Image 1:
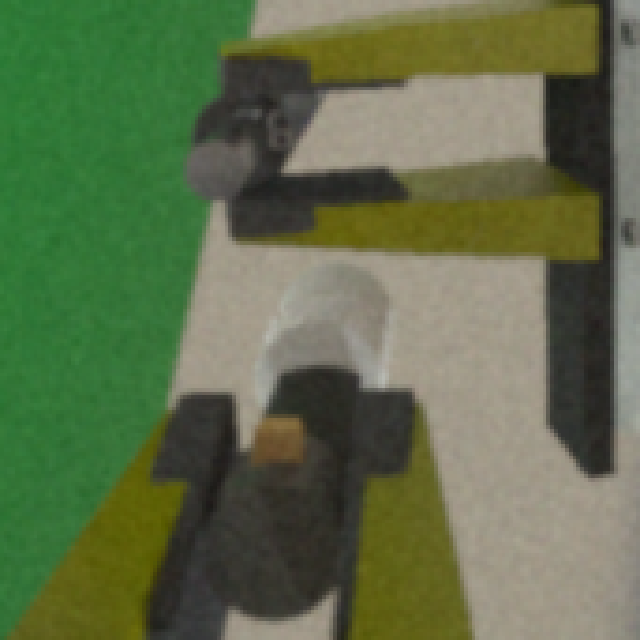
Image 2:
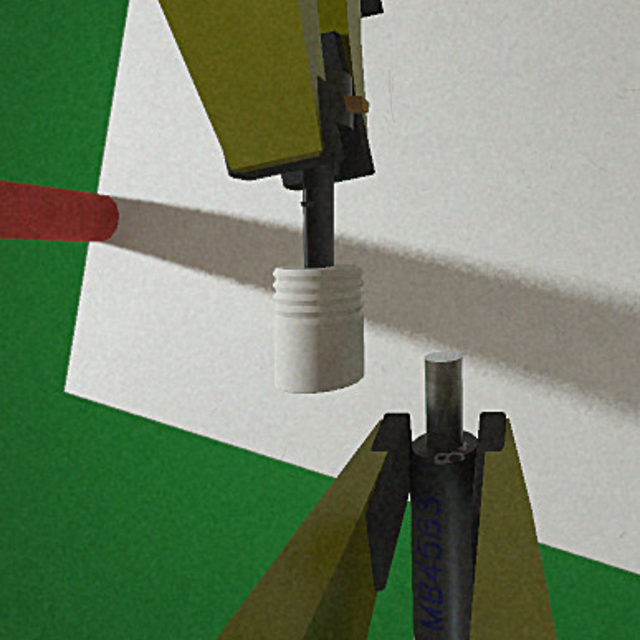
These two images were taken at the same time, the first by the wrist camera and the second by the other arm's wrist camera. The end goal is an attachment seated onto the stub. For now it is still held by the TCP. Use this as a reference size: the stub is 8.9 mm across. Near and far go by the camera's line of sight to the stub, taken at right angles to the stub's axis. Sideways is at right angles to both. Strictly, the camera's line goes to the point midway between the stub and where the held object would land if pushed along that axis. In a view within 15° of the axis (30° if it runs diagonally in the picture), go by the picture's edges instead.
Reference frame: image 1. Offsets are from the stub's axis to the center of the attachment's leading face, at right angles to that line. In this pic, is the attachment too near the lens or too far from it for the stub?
Too far
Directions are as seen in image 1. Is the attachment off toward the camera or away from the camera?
away from the camera
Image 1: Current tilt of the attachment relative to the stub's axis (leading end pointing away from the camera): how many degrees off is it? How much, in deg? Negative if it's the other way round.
1
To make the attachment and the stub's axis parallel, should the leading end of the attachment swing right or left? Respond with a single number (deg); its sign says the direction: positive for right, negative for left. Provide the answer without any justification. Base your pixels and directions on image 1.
-1
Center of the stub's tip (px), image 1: (215, 171)
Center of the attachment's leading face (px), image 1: (336, 316)
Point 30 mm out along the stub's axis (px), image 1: (163, 230)
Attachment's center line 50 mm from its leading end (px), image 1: (288, 495)
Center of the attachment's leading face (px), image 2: (321, 379)
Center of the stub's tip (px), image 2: (443, 356)
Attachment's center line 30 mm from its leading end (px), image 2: (319, 229)
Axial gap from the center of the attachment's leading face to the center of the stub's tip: 0.3 mm
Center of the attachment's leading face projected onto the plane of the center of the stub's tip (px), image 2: (321, 381)
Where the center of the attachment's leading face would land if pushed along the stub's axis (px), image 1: (336, 315)
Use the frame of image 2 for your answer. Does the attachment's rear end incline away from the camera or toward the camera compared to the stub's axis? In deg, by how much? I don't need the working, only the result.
0°
